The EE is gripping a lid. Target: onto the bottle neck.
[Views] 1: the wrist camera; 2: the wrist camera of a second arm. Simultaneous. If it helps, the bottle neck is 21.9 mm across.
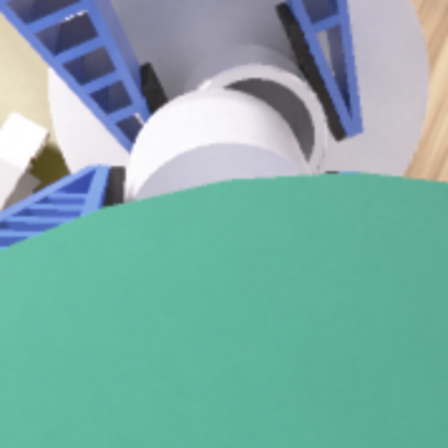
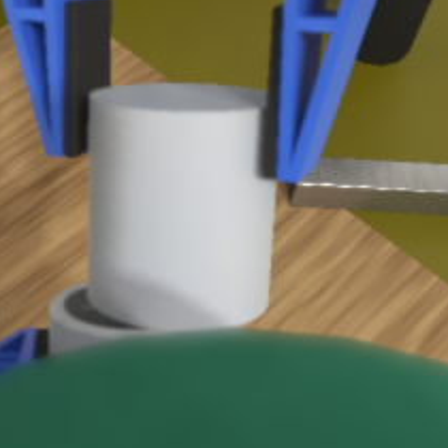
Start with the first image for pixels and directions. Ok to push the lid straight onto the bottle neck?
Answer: No. Move the lid 7 mm to the right and 4 mm toward the viewer. Then slide it straight on.
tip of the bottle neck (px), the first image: (254,137)
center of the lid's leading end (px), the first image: (216,172)
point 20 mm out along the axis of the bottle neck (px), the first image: (266,178)
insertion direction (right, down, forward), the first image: [-0.02, -0.16, 0.99]
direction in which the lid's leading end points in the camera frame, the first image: [-0.02, -0.16, 0.99]
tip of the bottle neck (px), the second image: (126,304)
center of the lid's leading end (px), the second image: (176,297)
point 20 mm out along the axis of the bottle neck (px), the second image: (129,166)
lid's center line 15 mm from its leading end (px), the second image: (180,196)
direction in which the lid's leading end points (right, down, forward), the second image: [0.00, 0.96, 0.27]
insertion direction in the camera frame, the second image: [0.00, 0.96, 0.27]
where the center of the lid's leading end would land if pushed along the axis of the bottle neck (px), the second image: (176,298)
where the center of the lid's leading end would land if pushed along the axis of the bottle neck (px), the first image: (216,172)
